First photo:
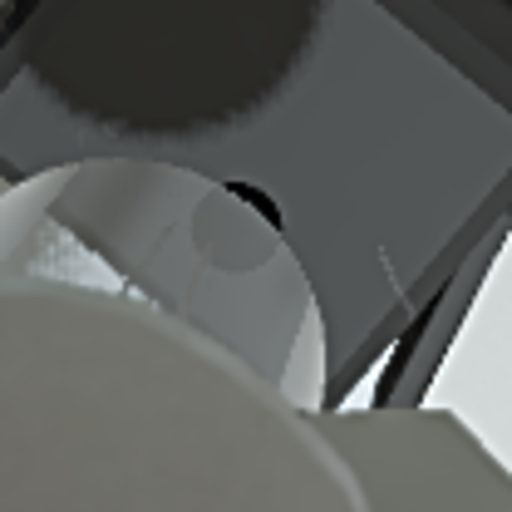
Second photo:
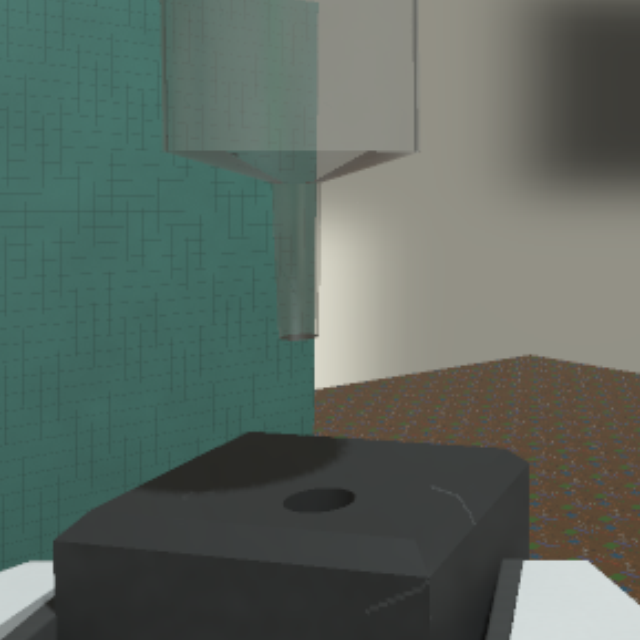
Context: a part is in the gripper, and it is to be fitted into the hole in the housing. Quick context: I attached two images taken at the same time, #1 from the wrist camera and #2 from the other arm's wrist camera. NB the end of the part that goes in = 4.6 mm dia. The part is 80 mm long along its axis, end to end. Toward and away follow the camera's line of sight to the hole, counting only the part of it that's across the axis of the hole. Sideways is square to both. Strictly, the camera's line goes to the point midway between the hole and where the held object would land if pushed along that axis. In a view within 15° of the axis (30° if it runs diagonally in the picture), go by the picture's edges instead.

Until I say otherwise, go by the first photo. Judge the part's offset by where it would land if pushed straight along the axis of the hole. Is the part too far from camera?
No

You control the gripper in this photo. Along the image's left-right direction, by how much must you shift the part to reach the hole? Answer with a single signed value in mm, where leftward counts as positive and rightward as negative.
-2.6 mm

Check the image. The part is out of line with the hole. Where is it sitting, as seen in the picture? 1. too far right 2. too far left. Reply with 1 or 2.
2
